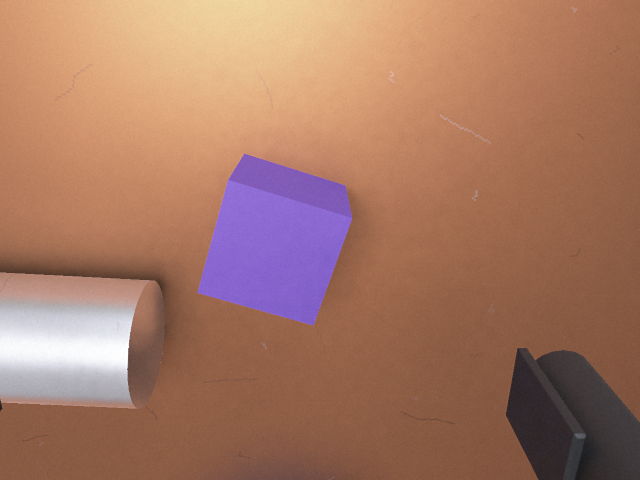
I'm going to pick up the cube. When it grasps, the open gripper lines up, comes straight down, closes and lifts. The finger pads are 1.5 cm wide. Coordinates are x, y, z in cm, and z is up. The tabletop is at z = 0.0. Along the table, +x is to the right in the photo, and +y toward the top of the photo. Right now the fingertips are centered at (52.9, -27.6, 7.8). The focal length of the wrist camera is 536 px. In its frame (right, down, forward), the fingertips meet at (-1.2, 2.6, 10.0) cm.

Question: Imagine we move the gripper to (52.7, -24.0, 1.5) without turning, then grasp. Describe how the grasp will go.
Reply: The fingers miss it, and close on air.
